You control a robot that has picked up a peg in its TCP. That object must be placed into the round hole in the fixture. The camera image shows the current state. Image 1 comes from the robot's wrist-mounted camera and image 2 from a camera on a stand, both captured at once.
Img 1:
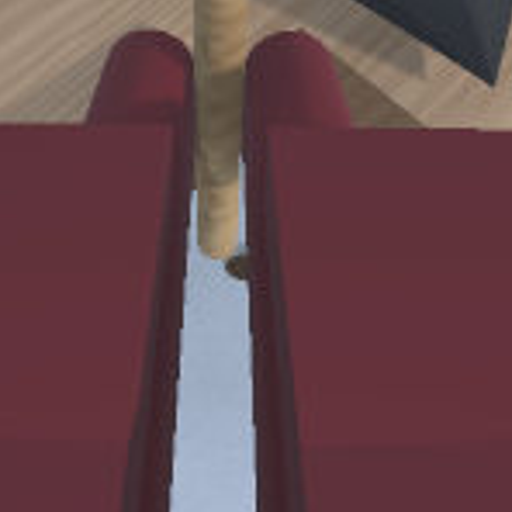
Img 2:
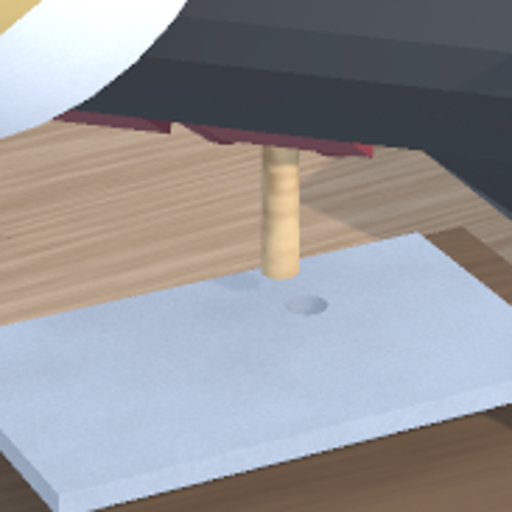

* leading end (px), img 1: (217, 242)
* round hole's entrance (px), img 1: (245, 261)
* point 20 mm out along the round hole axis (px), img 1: (249, 193)
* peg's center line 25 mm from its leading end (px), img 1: (218, 149)
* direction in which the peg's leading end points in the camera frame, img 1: [0.00, 0.60, 0.80]
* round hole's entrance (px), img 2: (306, 305)
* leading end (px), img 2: (280, 270)
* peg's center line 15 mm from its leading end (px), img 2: (280, 187)
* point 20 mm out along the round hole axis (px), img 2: (307, 193)
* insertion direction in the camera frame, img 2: [-0.01, 0.92, 0.40]
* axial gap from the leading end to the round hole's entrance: 5.5 mm
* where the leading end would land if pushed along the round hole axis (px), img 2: (279, 300)
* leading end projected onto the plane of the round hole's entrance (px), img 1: (217, 259)
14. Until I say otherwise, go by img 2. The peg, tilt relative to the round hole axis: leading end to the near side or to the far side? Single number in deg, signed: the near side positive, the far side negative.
0.0
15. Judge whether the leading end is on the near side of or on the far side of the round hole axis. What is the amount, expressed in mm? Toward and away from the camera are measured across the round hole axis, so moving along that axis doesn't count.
1.5 mm to the far side
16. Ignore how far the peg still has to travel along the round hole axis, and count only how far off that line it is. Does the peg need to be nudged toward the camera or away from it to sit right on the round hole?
Toward it
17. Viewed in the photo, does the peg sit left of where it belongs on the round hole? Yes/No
Yes
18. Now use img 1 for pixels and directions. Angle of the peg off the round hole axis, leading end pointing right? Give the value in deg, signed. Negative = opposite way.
0.0
